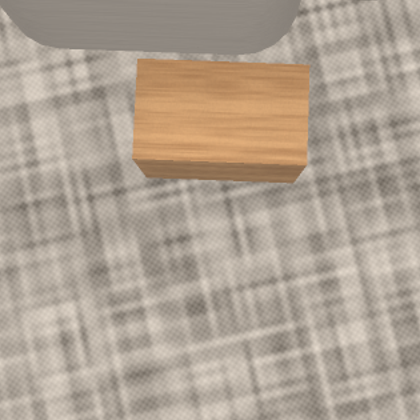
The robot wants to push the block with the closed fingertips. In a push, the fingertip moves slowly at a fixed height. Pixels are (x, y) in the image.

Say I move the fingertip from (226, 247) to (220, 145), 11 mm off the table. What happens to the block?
It slides along with almost no turn.
